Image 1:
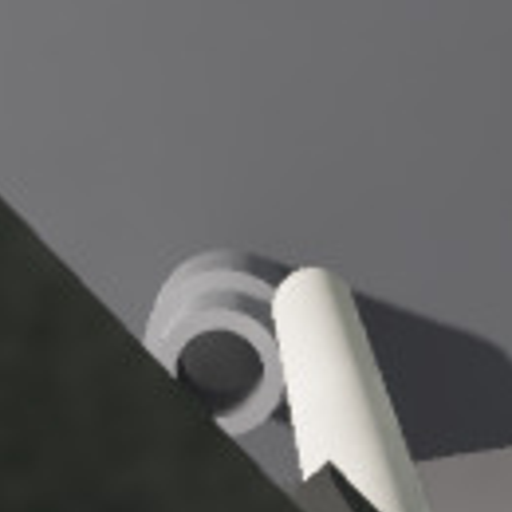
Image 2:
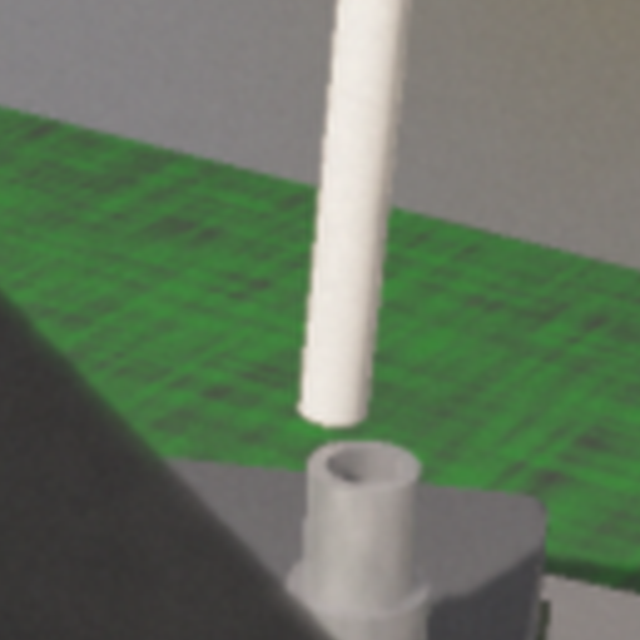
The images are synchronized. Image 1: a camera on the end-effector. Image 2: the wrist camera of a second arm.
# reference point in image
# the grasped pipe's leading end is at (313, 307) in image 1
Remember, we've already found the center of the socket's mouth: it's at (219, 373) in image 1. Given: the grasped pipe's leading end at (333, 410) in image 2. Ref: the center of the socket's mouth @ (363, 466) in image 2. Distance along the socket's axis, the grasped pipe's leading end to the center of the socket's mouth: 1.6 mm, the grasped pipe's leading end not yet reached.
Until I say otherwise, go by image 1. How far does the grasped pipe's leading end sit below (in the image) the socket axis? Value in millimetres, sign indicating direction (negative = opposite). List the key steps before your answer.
Tip at (313, 307), socket at (219, 373)
Gap along the axis ≈ 1.6 mm
Pushed straight in, it lands at (313, 305)
Its miss has a component of 68.1 px up in the image
Scale that way ≈ 9.85 px/mm
Offset = 68.1 / 9.85 = 6.9 mm
So: -6.9
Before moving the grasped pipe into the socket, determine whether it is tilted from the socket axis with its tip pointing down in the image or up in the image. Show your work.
Tip at (313, 307)
50 mm back along its center line: (345, 425)
If it were straight, that would be at (320, 395)
The difference has a component of 29.8 px down in the image
At about 12.36 px/mm, that's 29.8 / 12.36 = 2.4 mm
Its rear end leans asin(2.4 / 50) = 3° that way, so its tip points up in the image
So: up
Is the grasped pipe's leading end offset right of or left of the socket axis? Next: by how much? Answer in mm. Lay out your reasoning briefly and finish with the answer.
Tip at (313, 307), socket at (219, 373)
Gap along the axis ≈ 1.6 mm
Pushed straight in, it lands at (313, 305)
Its miss has a component of 94.1 px right
Scale that way ≈ 9.94 px/mm
Offset = 94.1 / 9.94 = 9.5 mm
So: right, 9.5 mm
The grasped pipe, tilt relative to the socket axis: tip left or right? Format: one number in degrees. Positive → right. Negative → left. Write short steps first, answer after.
Tip at (313, 307)
50 mm back along its center line: (345, 425)
If it were straight, that would be at (320, 395)
The difference has a component of 25.3 px right
At about 12.56 px/mm, that's 25.3 / 12.56 = 2.0 mm
Its rear end leans asin(2.0 / 50) = 2° that way, so its tip points left
So: -2
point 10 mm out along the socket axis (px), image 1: (216, 390)
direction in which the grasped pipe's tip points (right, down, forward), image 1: [-0.04, -0.26, 0.96]
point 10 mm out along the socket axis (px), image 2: (367, 388)
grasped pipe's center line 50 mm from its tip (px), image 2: (375, 1)
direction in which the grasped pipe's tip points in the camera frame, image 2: [-0.09, 0.86, 0.49]
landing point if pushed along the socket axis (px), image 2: (333, 422)
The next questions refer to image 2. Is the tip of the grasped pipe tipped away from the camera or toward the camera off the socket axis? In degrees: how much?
toward, 1°
